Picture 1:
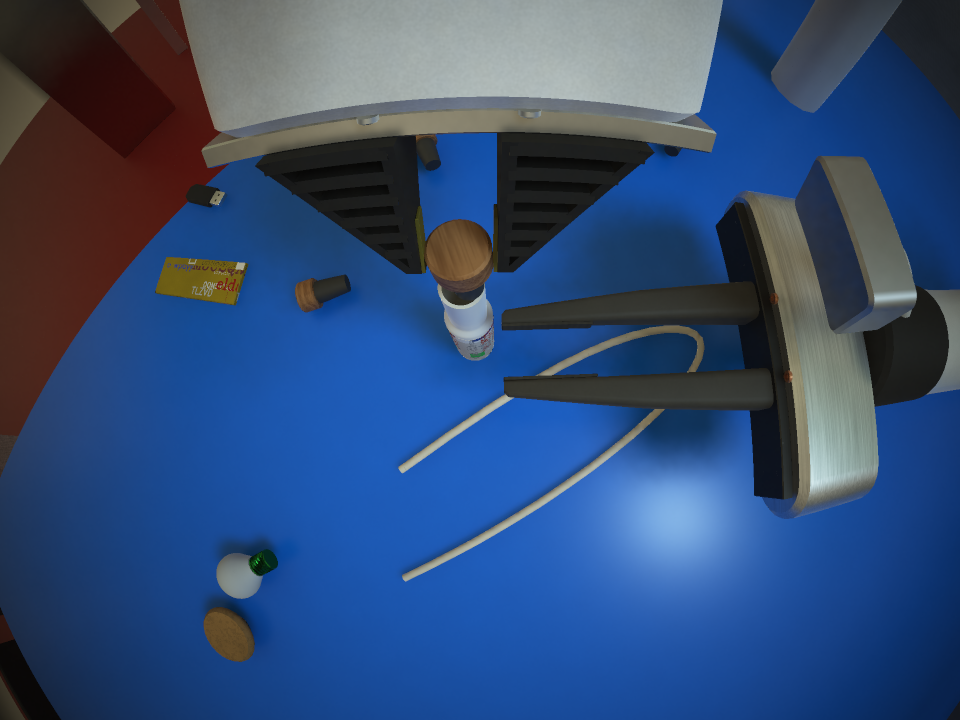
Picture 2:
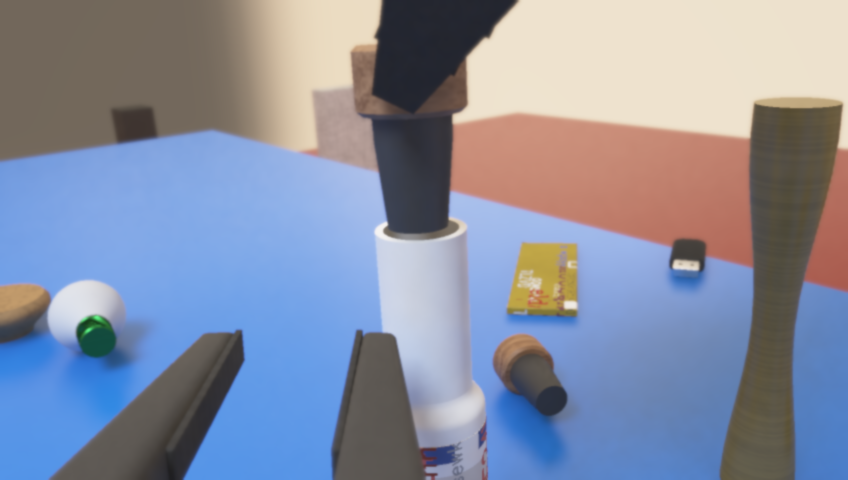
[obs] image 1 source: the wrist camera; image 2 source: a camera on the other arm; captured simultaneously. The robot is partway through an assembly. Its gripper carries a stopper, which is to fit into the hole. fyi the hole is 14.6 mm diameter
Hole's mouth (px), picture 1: x=461, y=286
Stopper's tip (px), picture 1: x=468, y=285
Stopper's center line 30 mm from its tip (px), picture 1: x=458, y=251
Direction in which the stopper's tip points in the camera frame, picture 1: [0.08, 0.17, 0.98]
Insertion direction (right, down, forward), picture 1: [0.04, 0.17, 0.98]
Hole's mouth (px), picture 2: x=421, y=228
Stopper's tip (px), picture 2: x=418, y=225
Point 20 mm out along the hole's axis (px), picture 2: x=415, y=122
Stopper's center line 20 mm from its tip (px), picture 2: x=412, y=116
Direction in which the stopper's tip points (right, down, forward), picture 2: [0.05, 0.96, 0.28]
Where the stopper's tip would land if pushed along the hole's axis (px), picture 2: x=418, y=233
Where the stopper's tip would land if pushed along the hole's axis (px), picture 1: x=469, y=287
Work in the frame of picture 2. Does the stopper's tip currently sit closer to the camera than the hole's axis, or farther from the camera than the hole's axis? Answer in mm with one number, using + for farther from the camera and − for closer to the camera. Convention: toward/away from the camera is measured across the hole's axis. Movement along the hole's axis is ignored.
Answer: -2.9
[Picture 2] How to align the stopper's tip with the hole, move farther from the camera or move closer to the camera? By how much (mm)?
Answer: Farther, 2.9 mm
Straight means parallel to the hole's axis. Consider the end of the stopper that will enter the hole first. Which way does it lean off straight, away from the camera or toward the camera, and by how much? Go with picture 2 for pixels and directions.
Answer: Toward the camera, 2°
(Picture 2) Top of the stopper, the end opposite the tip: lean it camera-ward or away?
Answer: Camera-ward
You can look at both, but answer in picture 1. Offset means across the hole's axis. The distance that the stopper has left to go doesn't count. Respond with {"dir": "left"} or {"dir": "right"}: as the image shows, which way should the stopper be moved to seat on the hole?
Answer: {"dir": "left"}
